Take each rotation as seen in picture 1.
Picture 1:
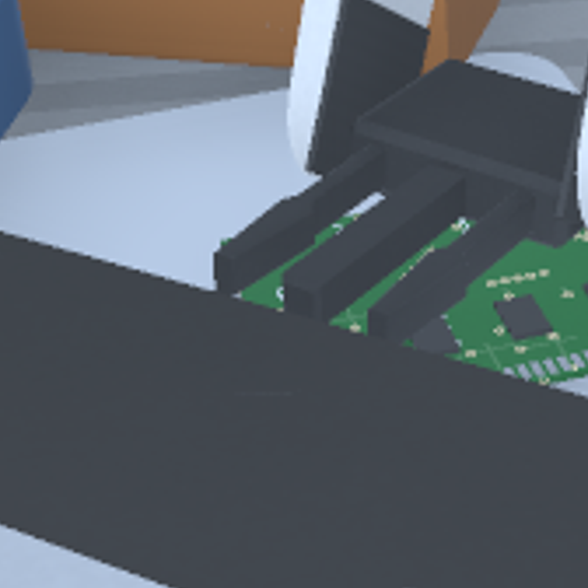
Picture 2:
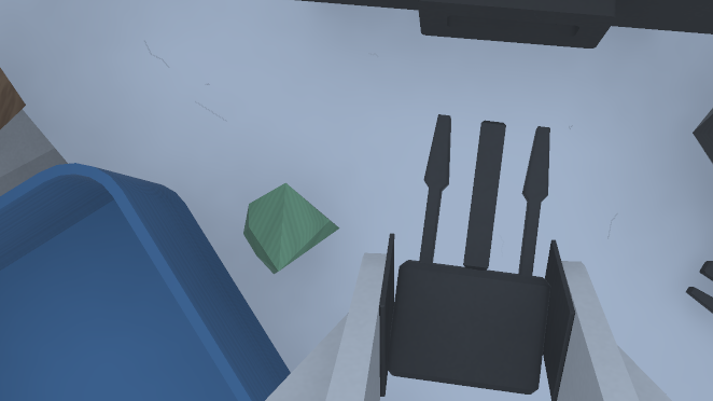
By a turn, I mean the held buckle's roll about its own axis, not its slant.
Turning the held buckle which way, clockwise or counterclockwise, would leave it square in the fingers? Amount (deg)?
Counterclockwise, 5 degrees

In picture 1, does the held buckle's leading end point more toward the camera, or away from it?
Toward
